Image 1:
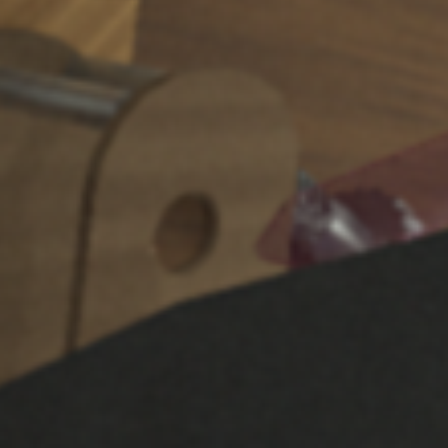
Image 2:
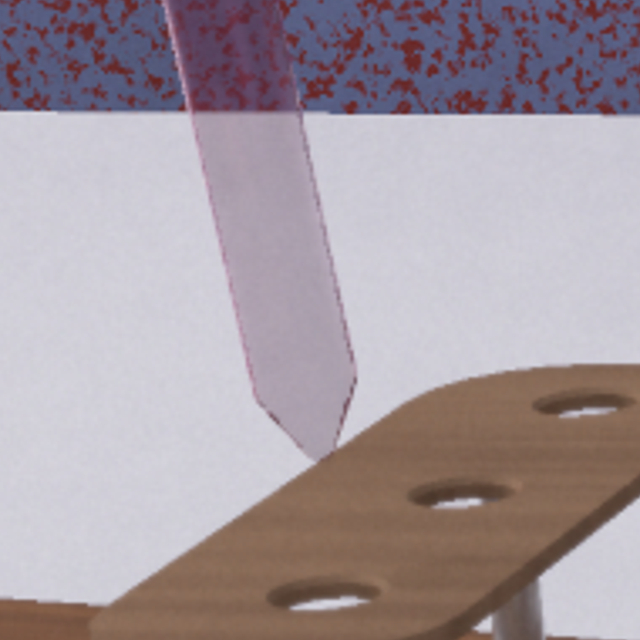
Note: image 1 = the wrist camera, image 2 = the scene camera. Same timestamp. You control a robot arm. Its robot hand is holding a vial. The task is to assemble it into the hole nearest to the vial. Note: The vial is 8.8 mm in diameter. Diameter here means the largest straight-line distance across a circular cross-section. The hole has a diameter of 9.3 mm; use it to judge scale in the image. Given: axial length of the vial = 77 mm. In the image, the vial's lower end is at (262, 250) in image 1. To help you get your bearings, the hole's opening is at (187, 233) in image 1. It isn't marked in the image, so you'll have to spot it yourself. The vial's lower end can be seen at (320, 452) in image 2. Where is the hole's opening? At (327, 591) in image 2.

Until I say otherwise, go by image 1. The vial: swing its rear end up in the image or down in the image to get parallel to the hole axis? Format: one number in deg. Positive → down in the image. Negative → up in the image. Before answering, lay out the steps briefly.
Tip at (262, 250)
20 mm back along its center line: (384, 202)
If it were straight, that would be at (404, 288)
The difference has a component of 76.7 px up in the image
At about 9.52 px/mm, that's 76.7 / 9.52 = 8.1 mm
Its rear end leans asin(8.1 / 20) = 24° that way, so its tip points down in the image
So: +24
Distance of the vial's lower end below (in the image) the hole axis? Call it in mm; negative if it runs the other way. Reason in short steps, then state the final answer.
Tip at (262, 250), hole at (187, 233)
Gap along the axis ≈ 12.3 mm
Pushed straight in, it lands at (181, 229)
Its miss has a component of 2.8 px up in the image
Scale that way ≈ 8.73 px/mm
Offset = 2.8 / 8.73 = 0.3 mm
So: -0.3
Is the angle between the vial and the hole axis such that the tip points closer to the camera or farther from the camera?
Farther
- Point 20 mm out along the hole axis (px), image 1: (320, 269)
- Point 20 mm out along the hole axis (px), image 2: (303, 361)
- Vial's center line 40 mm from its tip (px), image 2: (238, 81)
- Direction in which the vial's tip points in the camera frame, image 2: [0.11, 0.74, 0.67]
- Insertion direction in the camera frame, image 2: [0.08, 0.97, 0.25]
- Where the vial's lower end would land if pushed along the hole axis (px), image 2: (335, 594)
